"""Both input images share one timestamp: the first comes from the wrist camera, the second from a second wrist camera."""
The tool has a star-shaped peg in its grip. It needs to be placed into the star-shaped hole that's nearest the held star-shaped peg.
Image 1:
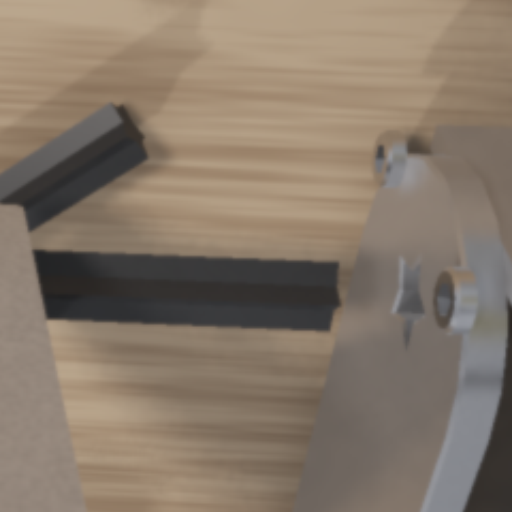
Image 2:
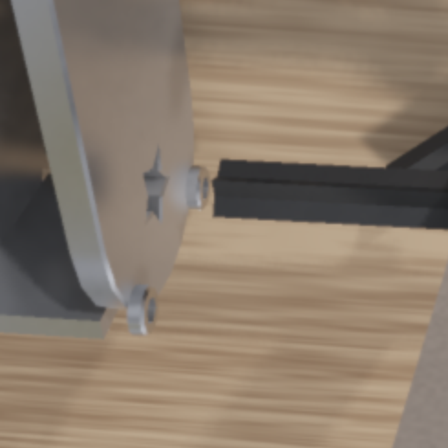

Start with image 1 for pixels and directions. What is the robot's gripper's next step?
It's lined up and straight, so slide it straight in.
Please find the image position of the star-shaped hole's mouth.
(408, 298)
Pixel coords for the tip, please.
(331, 293)
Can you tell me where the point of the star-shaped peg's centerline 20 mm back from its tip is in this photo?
(145, 285)
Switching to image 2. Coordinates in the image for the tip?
(218, 191)
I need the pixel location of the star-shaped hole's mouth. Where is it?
(156, 188)
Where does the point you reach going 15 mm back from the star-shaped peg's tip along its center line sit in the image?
(334, 197)
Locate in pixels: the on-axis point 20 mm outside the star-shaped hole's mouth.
(309, 198)
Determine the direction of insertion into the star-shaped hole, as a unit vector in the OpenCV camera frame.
[-1.00, -0.06, 0.03]
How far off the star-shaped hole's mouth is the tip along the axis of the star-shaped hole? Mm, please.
8.1 mm
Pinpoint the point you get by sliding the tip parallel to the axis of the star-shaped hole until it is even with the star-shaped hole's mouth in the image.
(156, 187)
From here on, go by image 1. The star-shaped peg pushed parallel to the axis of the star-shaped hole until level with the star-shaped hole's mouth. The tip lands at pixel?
(407, 296)
